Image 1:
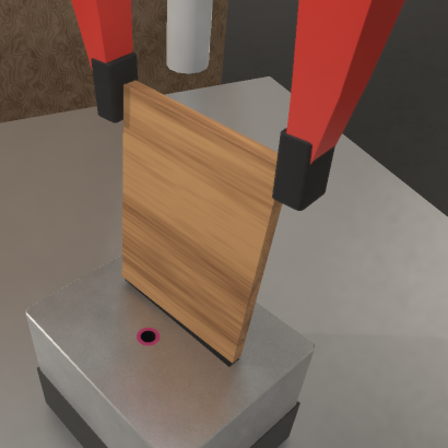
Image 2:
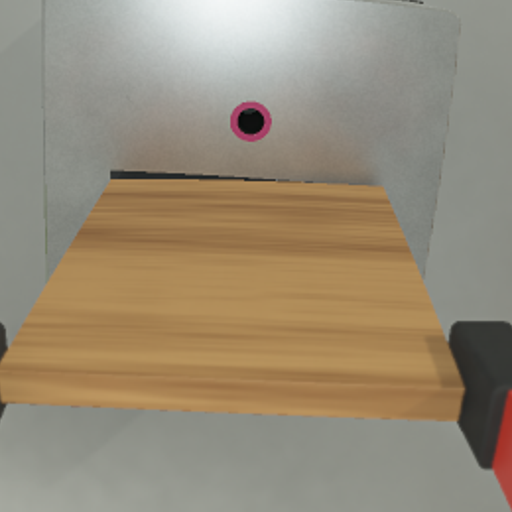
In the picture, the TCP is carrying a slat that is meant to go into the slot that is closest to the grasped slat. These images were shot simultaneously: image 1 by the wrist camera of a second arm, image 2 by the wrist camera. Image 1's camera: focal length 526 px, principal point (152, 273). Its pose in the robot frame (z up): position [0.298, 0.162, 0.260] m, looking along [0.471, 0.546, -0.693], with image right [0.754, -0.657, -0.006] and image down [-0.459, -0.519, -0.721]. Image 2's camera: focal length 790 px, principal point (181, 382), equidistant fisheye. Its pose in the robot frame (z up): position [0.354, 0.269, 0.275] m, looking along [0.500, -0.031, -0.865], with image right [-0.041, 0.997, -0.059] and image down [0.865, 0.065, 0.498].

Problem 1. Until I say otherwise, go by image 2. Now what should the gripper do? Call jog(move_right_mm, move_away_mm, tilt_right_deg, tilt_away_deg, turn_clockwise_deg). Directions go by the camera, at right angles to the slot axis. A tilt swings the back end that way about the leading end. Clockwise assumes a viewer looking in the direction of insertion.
jog(-0.1, 0.0, 3, -2, 3)
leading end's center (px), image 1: (177, 313)
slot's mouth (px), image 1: (177, 316)
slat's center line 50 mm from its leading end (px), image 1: (188, 228)
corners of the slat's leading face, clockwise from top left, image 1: (122, 276), (130, 270), (241, 355), (232, 363)
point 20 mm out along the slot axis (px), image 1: (179, 285)
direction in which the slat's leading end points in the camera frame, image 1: [-0.05, 0.71, 0.70]
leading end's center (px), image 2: (246, 191)
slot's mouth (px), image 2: (245, 189)
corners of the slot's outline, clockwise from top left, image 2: (110, 170), (381, 188), (378, 212), (110, 193)
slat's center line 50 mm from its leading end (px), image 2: (239, 269)
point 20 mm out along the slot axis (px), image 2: (247, 212)
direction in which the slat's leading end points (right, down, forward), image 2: [0.10, -0.52, 0.85]
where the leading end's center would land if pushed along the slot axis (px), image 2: (246, 189)
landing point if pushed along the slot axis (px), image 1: (177, 316)
